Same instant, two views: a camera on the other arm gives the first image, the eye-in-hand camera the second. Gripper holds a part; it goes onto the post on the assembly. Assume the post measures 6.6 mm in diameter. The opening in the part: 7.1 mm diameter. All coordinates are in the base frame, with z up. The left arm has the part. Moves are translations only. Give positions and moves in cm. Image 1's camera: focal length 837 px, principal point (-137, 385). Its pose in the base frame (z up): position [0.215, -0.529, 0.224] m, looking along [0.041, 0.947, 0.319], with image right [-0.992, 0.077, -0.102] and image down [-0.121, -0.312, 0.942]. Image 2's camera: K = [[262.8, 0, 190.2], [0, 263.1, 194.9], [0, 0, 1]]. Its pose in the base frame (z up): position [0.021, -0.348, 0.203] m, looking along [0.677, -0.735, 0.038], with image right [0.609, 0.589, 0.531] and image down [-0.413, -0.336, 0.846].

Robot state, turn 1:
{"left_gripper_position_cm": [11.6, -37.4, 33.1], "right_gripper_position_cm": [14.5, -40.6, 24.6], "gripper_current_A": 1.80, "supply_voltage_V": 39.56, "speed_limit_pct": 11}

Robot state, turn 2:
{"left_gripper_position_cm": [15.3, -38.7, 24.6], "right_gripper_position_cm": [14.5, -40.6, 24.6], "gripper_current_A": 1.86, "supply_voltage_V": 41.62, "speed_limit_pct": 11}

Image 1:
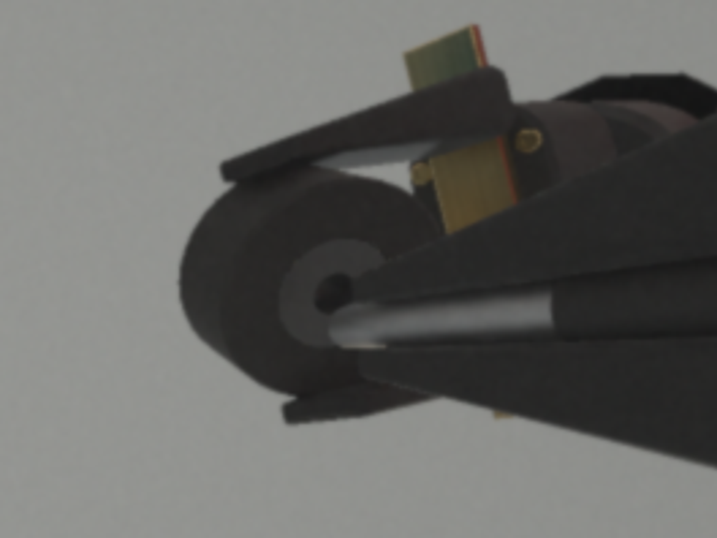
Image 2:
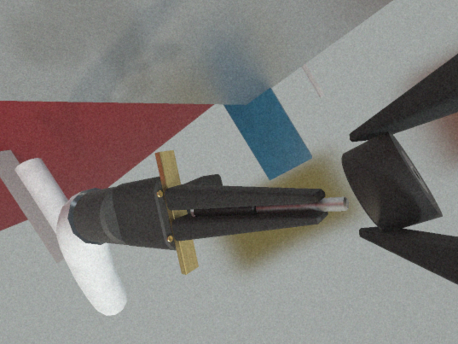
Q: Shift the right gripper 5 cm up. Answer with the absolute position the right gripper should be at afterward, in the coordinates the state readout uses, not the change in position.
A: [14.5, -40.6, 29.6]
